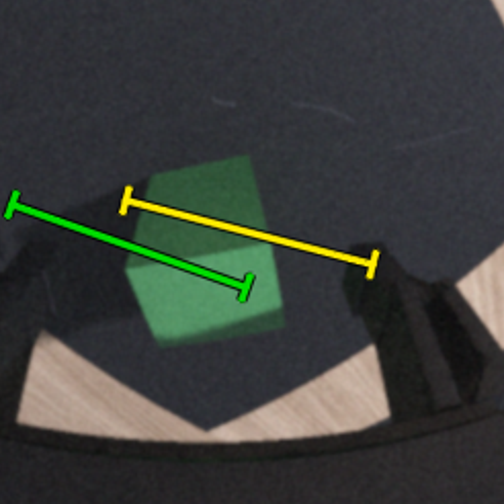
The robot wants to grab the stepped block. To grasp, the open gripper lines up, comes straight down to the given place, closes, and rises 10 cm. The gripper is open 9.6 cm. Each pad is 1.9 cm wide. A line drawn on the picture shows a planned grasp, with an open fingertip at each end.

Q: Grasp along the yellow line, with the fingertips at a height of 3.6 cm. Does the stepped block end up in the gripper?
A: Yes
